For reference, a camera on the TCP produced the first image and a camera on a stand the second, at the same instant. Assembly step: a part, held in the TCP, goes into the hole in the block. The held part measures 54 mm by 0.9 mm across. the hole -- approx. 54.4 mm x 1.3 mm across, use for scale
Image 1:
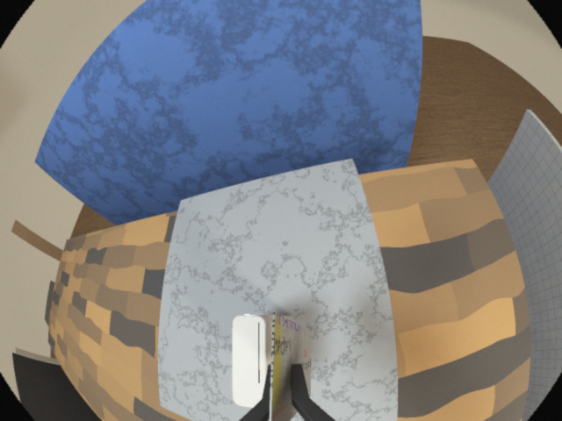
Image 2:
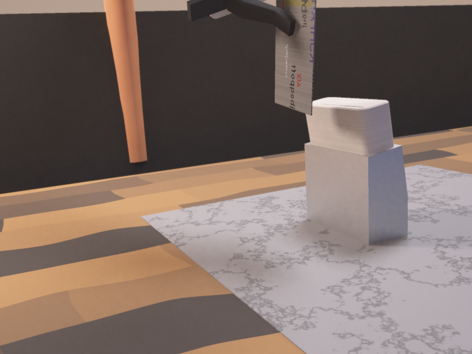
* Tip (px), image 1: [310, 363]
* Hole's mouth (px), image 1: [258, 353]
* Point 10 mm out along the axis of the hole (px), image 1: [255, 355]
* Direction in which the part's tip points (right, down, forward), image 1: [0.29, 0.61, 0.74]
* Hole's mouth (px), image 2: [341, 105]
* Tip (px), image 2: [292, 108]
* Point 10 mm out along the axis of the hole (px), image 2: [340, 93]
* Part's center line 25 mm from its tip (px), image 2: [293, 76]
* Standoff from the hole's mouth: 7.0 mm
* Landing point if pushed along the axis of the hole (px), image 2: [293, 117]
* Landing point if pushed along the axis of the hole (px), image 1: [310, 362]

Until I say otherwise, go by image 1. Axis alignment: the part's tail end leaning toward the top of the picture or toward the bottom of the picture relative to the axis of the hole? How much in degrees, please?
Up, 7.6 degrees

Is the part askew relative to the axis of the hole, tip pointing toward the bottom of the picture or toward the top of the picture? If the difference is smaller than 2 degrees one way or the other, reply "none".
Down

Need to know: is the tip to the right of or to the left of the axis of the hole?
Right

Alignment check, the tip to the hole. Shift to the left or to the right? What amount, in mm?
Left, 40.9 mm

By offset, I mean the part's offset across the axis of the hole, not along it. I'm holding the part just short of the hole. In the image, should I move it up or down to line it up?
up

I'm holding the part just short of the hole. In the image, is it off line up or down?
down

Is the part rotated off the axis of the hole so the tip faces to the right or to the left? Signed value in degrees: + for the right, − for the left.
+8.2

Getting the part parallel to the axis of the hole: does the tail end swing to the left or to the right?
Right
